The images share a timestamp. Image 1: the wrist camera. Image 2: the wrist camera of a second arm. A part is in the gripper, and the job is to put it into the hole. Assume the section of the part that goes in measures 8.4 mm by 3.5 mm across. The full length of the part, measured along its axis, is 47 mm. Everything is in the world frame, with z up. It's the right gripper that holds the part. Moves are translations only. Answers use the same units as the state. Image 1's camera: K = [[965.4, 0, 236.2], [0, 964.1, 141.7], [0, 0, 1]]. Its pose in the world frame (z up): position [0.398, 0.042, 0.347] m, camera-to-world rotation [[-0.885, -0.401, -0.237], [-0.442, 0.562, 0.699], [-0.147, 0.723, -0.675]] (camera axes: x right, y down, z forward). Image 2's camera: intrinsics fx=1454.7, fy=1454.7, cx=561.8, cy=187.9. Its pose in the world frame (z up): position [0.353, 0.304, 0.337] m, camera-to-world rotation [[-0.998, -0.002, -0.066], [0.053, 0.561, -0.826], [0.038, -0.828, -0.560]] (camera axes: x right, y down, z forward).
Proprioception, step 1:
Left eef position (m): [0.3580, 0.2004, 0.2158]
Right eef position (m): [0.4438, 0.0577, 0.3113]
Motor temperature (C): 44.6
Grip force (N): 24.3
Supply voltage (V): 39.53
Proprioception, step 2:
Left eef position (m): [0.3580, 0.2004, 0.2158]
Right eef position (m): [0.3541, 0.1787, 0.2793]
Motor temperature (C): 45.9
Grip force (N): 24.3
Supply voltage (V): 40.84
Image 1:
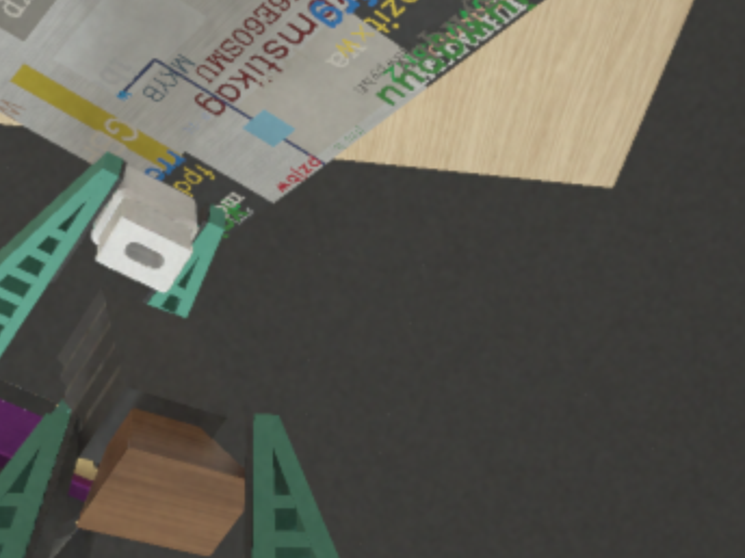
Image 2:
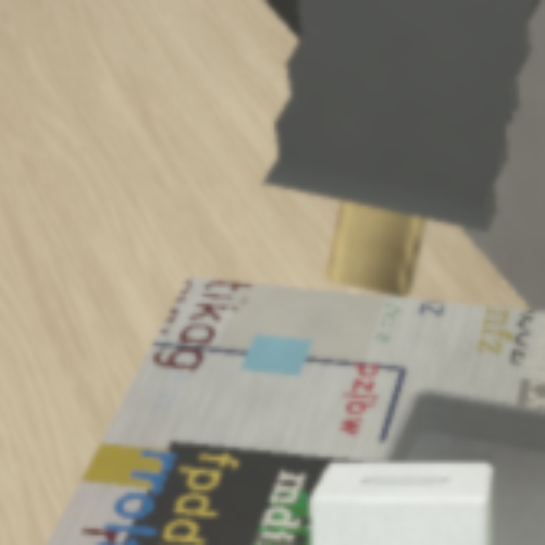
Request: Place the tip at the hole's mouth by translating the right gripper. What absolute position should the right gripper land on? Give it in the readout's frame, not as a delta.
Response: [0.3508, 0.1856, 0.2608]
